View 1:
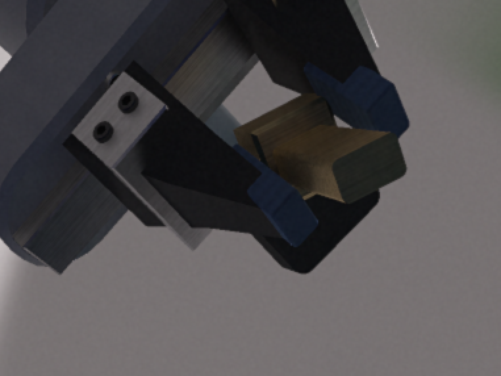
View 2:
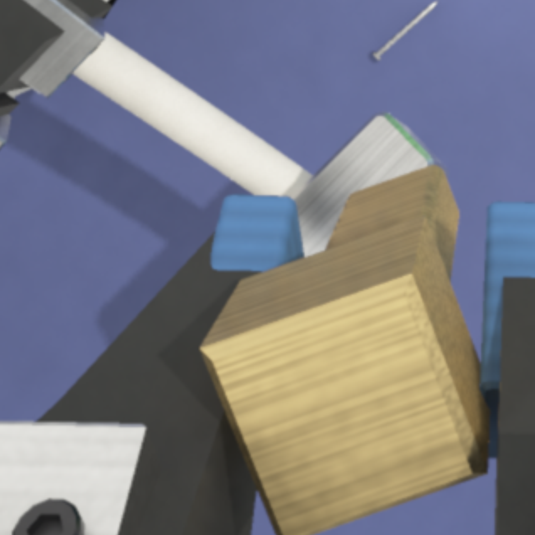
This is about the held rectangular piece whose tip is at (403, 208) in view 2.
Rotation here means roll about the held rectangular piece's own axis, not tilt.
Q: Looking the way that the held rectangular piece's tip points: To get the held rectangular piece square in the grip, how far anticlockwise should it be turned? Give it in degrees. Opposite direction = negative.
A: -22
